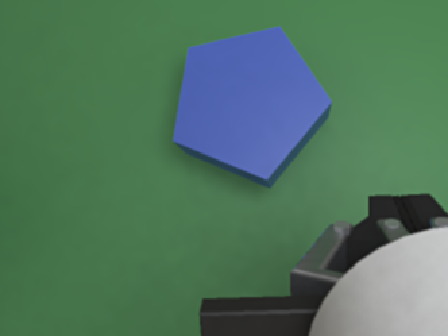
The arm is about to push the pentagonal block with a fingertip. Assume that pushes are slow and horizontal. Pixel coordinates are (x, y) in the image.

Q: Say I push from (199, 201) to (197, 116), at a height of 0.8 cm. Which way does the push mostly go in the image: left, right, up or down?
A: up

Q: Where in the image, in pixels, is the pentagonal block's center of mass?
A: (250, 105)

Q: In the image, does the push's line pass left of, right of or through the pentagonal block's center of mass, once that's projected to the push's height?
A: Left of it

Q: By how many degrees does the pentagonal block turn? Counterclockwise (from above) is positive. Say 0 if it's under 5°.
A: -21
